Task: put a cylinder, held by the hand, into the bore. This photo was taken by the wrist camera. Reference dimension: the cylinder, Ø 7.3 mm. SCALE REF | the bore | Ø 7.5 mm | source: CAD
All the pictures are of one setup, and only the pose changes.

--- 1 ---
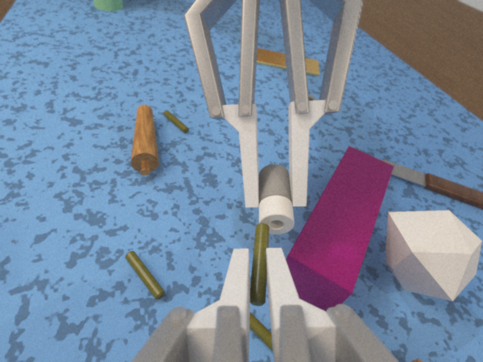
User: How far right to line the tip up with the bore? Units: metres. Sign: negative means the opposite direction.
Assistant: 0.007
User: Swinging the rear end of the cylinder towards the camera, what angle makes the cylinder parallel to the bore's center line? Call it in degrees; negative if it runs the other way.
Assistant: 5.1
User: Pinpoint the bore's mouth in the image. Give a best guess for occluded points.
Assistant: (276, 225)

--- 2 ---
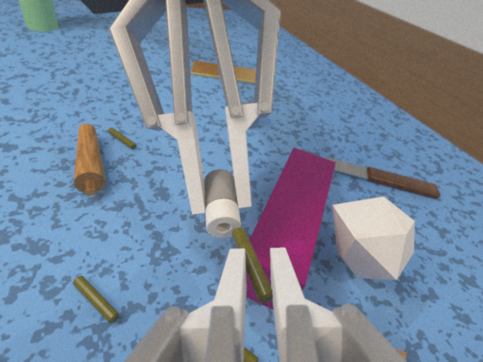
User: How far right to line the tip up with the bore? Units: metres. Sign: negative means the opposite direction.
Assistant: -0.007
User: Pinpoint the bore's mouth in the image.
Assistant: (223, 227)

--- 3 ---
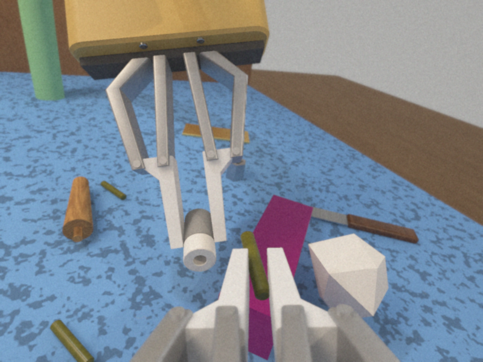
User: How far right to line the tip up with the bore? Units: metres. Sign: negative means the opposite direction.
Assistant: -0.027
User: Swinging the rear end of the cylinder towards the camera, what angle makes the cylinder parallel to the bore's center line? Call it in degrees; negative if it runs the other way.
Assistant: -0.1
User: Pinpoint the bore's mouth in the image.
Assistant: (199, 260)
